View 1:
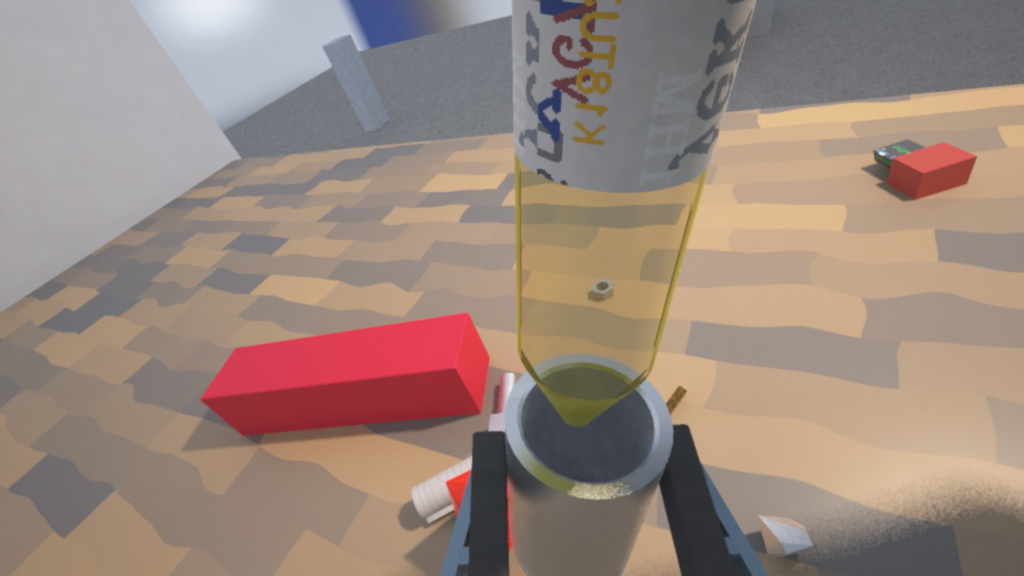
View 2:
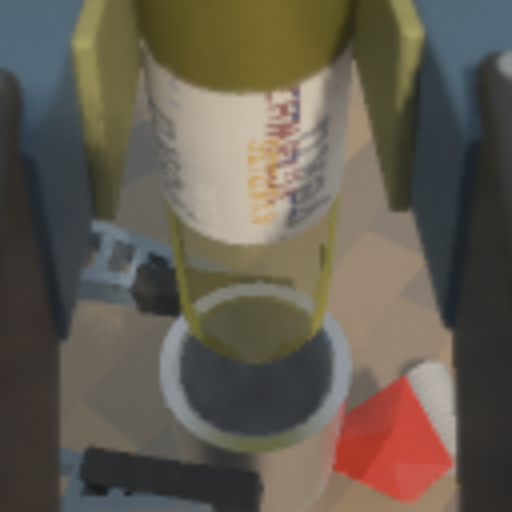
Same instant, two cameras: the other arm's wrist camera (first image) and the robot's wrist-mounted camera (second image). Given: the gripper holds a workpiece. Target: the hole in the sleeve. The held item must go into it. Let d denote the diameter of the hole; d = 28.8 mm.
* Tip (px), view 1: [576, 414]
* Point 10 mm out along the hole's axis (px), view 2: [254, 342]
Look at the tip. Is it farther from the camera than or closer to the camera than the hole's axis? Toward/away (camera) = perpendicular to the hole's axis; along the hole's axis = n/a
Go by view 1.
Closer
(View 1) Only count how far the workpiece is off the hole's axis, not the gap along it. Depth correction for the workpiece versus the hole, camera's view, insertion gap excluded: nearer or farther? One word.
farther
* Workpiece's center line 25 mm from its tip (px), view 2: [254, 288]
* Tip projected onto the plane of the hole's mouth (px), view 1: [575, 418]
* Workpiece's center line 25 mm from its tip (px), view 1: [586, 333]
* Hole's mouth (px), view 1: [587, 416]
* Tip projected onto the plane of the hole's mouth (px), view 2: [256, 352]
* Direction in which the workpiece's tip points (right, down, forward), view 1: [0.02, 0.76, 0.65]
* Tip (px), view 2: [256, 349]
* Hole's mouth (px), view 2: [255, 364]
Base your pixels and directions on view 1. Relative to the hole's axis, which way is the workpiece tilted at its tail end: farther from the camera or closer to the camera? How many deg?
0°
